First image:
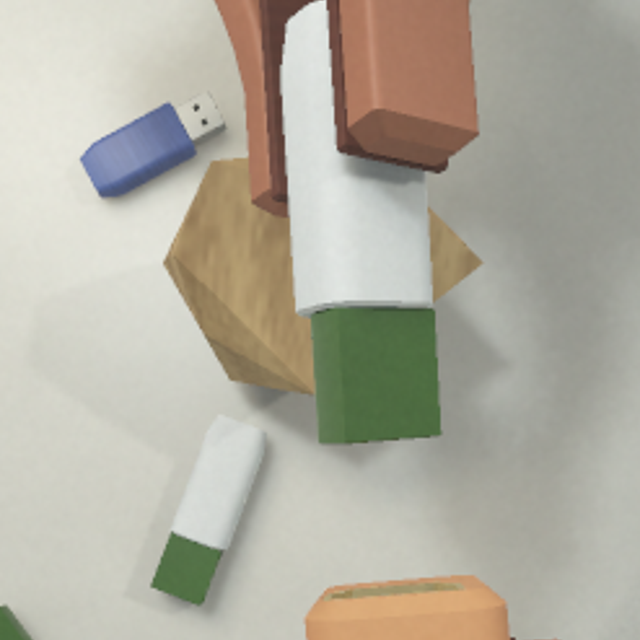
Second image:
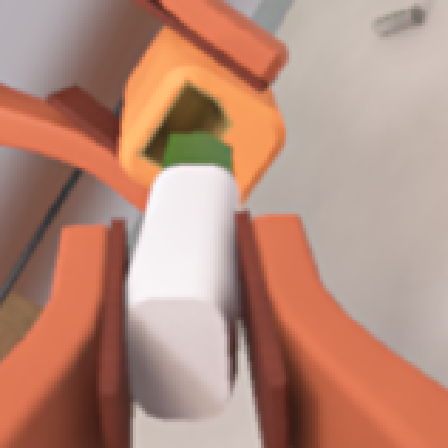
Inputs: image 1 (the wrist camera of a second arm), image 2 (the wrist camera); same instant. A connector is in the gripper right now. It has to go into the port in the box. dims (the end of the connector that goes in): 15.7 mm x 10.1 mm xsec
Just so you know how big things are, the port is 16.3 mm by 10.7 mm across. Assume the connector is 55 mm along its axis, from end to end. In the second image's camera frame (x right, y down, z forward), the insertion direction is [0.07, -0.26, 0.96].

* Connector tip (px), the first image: (372, 440)
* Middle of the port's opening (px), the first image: (393, 590)
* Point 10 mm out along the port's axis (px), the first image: (386, 515)
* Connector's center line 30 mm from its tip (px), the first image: (359, 215)
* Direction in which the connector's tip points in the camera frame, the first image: [0.06, 1.00, 0.06]
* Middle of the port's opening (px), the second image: (188, 133)
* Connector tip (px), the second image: (204, 177)
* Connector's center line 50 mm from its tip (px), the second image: (180, 337)
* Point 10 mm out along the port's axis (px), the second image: (190, 153)
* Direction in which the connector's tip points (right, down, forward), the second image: [0.17, -0.24, 0.96]
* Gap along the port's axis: 20.1 mm
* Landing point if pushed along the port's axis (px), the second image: (198, 134)
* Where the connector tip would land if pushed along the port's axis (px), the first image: (386, 589)
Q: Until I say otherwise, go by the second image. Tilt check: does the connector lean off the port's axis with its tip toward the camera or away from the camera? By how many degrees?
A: Away, 2°
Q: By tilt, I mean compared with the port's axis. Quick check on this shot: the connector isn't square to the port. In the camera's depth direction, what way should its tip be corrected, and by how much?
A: Toward the camera, 2°
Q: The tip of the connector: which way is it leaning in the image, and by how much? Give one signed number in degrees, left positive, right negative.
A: -6°
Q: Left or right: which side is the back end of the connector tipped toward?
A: Left
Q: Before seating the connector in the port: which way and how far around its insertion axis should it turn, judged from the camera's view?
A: clockwise 36°
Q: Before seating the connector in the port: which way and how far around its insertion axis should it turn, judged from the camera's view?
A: clockwise 36°
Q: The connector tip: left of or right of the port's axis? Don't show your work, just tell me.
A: Right
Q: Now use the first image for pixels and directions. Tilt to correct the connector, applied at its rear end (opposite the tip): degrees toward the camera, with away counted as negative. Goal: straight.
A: -6°
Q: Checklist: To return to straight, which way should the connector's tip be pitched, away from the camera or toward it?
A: The tip should be pitched 6° toward the camera.
